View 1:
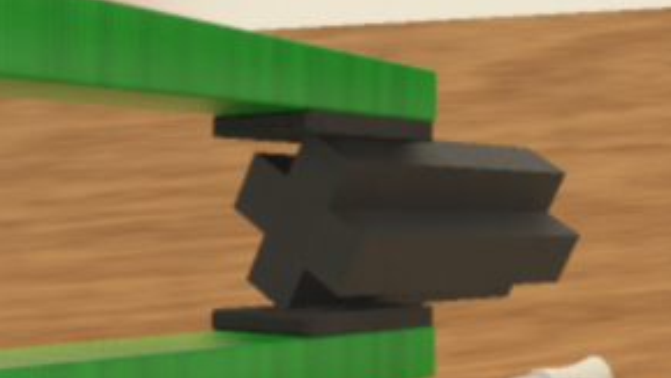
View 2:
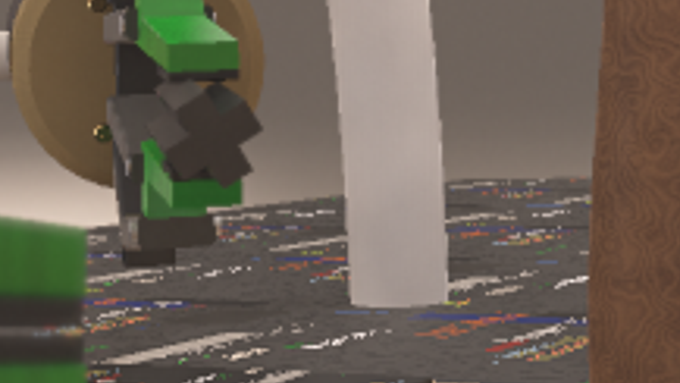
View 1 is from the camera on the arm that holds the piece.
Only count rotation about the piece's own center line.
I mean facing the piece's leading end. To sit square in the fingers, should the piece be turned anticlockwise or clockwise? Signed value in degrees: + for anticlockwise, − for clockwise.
-30
